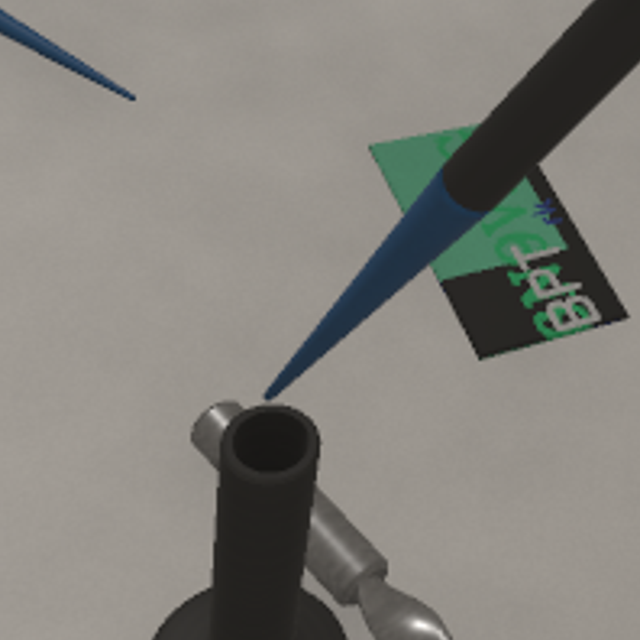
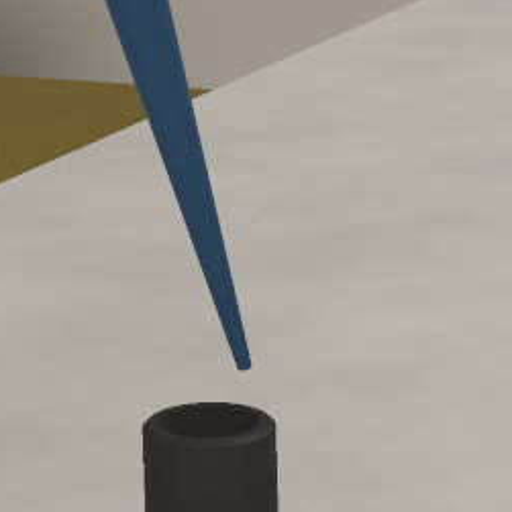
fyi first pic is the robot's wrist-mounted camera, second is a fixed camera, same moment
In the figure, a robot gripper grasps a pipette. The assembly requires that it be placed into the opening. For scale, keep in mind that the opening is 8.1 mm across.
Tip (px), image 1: x=268, y=396
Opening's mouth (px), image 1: x=271, y=441
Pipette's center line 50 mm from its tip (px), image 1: x=477, y=178
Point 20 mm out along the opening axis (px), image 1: x=282, y=328
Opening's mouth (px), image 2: x=208, y=421
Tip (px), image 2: x=244, y=366
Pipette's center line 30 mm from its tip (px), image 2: x=149, y=42
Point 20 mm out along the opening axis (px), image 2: x=201, y=175
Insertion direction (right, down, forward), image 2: [0.05, 0.97, 0.25]
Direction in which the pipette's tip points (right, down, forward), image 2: [0.27, 0.82, 0.50]
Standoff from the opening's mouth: 4 mm
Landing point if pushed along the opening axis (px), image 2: x=245, y=418
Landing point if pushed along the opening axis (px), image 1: x=266, y=419
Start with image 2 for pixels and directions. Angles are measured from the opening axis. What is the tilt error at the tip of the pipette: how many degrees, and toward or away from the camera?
18° away from the camera
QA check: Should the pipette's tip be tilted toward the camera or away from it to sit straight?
The tip should be tilted 18° toward the camera.
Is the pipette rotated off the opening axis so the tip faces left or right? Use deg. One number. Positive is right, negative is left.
12
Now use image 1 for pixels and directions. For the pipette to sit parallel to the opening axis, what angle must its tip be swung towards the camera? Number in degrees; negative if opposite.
11
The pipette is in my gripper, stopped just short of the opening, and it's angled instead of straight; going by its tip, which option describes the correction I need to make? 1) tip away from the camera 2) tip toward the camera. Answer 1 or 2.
2
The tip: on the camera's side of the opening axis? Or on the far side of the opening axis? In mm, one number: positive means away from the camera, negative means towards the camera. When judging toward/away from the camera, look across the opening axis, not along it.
3
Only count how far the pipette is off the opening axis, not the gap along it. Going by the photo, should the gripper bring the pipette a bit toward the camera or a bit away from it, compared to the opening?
A bit toward the camera, 3 mm.
